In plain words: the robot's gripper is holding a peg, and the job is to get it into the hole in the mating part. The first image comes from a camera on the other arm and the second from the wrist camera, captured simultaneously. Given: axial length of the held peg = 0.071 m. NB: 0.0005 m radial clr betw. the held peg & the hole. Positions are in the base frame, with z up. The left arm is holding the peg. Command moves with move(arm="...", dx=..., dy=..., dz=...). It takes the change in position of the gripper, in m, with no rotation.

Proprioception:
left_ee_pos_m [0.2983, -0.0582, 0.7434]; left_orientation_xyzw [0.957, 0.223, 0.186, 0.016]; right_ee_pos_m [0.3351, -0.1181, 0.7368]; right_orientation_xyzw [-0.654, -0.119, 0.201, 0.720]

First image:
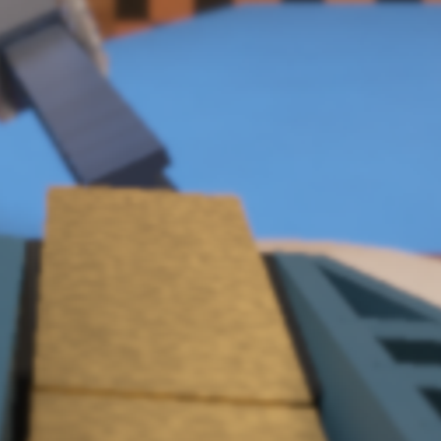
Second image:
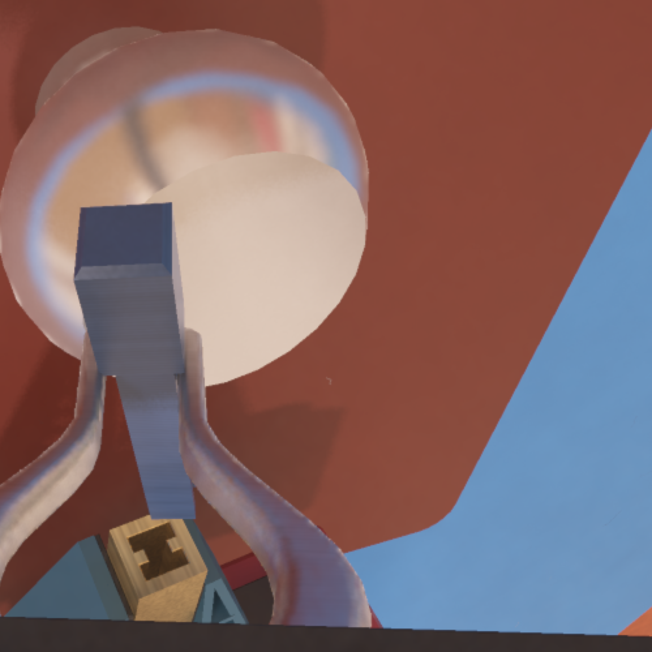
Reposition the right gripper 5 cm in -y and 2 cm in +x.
move(arm="right", dx=0.0200, dy=-0.0500, dz=0.0000)
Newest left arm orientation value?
[0.957, 0.223, 0.186, 0.016]
